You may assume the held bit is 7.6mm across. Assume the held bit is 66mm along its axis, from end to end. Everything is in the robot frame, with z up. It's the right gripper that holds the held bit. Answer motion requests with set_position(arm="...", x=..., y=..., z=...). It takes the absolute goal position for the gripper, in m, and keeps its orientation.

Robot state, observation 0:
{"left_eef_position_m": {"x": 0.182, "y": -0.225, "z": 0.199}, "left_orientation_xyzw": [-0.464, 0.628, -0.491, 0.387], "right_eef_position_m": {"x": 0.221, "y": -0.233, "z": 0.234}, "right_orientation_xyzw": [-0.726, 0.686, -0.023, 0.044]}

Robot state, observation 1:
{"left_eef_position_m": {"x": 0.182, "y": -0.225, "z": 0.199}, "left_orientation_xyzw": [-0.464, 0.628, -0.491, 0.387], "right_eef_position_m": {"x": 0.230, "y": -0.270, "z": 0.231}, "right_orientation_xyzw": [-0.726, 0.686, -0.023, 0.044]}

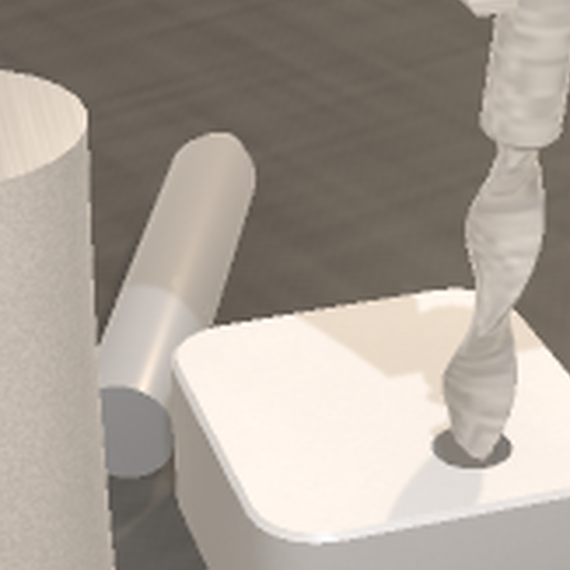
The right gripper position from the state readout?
{"x": 0.230, "y": -0.270, "z": 0.231}

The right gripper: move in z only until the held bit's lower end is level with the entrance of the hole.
set_position(arm="right", x=0.230, y=-0.270, z=0.229)
